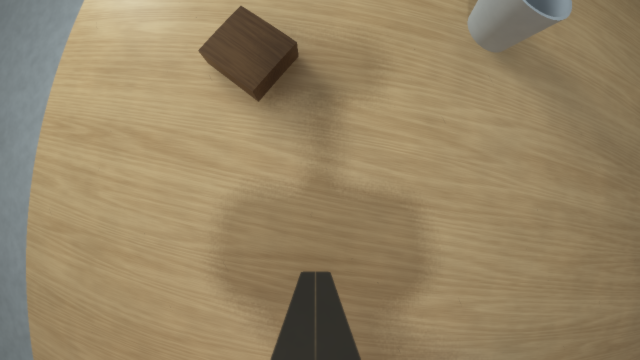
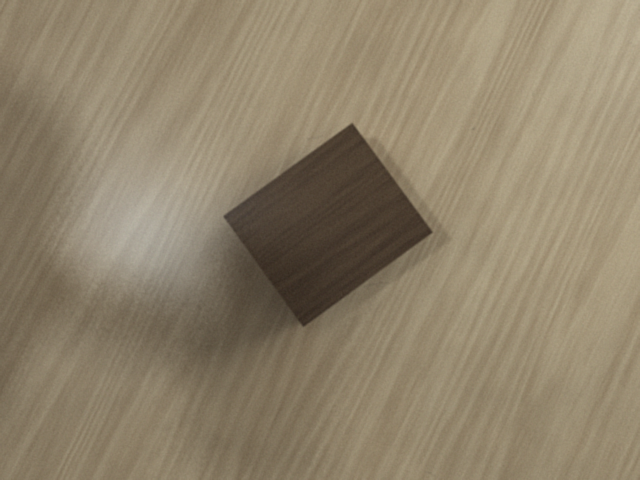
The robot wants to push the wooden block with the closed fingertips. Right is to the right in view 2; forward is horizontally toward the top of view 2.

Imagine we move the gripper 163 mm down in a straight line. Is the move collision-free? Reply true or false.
false
